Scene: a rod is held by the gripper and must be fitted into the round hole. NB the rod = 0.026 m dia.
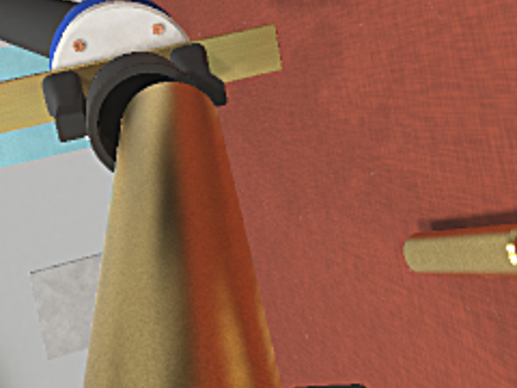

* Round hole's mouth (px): (149, 123)
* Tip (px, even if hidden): (170, 125)
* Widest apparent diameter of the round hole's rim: 103 px
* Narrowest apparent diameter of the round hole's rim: 99 px
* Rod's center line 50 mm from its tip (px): (175, 238)
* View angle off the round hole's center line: 14.7 degrees
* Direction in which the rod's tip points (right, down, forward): [-0.03, -0.35, 0.94]

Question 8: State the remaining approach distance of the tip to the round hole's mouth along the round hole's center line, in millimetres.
Can't tell exactly when looking along the axis: about 1 to 18 mm. A look from the side would help.
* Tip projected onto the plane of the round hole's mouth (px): (164, 115)

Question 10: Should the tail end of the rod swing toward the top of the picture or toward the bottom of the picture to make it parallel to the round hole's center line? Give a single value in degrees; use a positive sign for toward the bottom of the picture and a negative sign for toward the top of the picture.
-11.2

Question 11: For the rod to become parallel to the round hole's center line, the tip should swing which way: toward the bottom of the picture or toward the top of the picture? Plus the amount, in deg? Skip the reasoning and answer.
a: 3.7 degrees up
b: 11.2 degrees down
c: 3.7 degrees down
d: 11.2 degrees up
b

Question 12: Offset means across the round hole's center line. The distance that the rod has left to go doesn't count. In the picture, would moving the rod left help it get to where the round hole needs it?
Yes

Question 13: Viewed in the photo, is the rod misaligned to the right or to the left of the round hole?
Right

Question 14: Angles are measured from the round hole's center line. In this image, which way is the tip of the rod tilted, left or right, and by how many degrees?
Right, 7.3 degrees

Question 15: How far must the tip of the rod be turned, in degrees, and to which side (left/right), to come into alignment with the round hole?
7.3 degrees, left

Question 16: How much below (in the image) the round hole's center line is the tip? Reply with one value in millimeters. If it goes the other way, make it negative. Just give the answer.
-2.3

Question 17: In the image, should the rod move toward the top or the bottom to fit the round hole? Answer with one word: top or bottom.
bottom
